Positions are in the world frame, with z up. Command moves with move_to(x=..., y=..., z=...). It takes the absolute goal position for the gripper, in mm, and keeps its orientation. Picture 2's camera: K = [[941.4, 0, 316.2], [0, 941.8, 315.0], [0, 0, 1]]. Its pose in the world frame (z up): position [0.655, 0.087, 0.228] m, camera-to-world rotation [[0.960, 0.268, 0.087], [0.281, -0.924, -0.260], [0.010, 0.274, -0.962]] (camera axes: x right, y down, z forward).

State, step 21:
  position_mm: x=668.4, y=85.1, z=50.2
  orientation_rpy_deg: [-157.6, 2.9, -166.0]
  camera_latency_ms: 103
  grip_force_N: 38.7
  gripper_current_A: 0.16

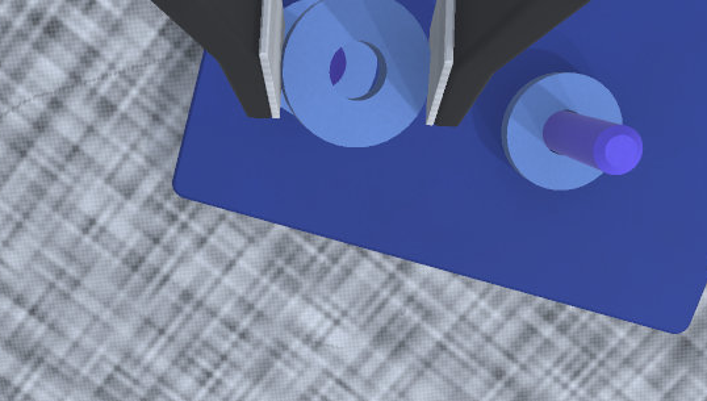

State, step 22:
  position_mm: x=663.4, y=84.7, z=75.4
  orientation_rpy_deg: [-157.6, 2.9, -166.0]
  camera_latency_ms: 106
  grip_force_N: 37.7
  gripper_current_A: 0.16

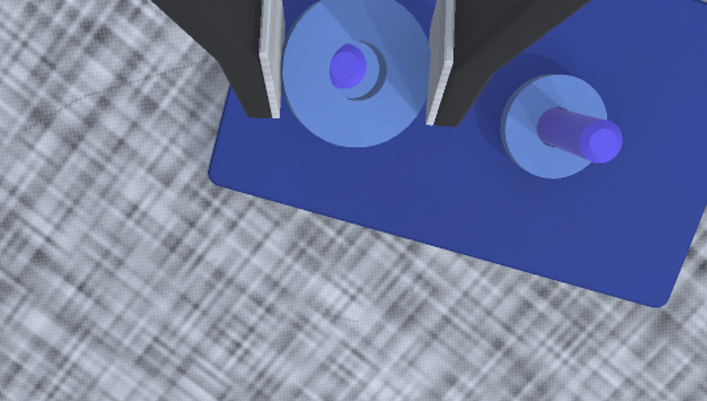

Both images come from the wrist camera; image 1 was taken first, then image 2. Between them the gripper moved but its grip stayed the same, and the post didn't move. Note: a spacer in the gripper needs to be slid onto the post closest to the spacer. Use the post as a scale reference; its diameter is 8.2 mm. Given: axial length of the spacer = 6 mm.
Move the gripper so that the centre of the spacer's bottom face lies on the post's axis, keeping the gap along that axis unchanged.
move_to(x=663.4, y=84.7, z=75.4)

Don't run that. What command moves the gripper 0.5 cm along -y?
move_to(x=663.4, y=79.7, z=75.4)
